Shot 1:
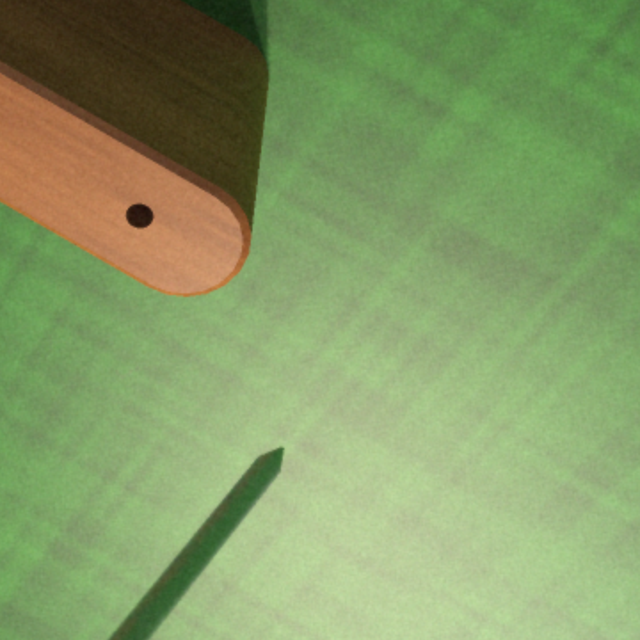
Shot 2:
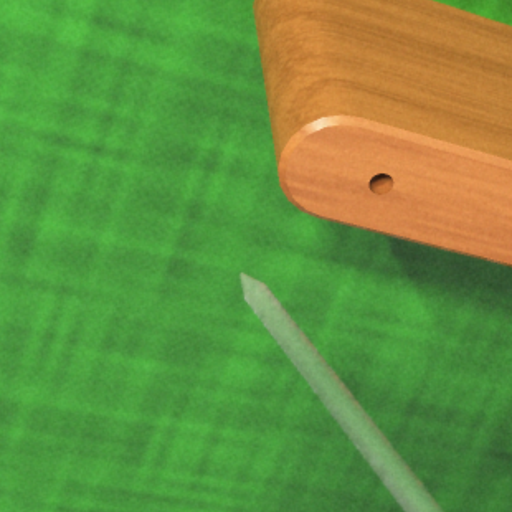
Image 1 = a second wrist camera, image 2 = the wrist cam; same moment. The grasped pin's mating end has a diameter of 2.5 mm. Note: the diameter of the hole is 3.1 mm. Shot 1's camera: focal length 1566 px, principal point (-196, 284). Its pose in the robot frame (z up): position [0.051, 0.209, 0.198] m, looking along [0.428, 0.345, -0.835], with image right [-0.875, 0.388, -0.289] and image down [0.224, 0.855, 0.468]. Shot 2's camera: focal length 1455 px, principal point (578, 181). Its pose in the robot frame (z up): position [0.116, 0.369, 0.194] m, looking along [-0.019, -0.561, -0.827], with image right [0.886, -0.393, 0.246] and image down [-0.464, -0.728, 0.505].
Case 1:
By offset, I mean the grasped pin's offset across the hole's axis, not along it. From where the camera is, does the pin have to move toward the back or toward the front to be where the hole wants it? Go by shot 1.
front
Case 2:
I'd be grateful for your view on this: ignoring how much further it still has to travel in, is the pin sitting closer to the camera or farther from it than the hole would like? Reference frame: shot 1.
farther
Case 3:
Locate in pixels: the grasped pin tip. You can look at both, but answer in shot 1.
(282, 448)
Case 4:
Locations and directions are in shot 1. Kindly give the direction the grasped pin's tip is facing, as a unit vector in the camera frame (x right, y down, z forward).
[0.58, -0.38, 0.72]
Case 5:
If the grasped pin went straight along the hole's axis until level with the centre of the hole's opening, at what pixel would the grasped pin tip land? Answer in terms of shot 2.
(228, 140)
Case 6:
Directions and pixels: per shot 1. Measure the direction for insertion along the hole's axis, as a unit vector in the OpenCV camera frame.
[0.29, -0.47, 0.84]
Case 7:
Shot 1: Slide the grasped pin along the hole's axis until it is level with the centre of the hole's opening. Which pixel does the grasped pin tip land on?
(290, 306)
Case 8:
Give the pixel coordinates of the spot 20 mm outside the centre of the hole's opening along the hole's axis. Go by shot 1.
(117, 302)
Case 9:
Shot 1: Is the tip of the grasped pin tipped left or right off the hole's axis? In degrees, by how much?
Right, 19 deg
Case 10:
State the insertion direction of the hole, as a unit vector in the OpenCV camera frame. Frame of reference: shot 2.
[-0.25, -0.50, 0.83]
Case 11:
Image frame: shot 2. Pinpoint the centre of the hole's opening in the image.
(381, 184)
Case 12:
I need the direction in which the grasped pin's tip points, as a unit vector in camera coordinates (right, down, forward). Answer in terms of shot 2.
[-0.55, -0.45, 0.70]
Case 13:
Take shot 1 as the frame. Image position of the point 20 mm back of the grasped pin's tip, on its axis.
(198, 552)
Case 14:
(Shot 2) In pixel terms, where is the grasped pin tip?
(241, 274)
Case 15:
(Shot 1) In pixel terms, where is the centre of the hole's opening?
(139, 216)
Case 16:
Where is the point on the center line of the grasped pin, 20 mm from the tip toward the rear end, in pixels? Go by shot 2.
(324, 382)
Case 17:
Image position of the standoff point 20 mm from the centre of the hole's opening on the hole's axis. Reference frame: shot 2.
(405, 274)
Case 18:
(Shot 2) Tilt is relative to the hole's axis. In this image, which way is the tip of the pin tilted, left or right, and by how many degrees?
Left, 19 degrees
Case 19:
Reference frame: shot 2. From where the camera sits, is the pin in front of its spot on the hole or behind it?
in front
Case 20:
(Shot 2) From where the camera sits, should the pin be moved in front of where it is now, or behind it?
behind
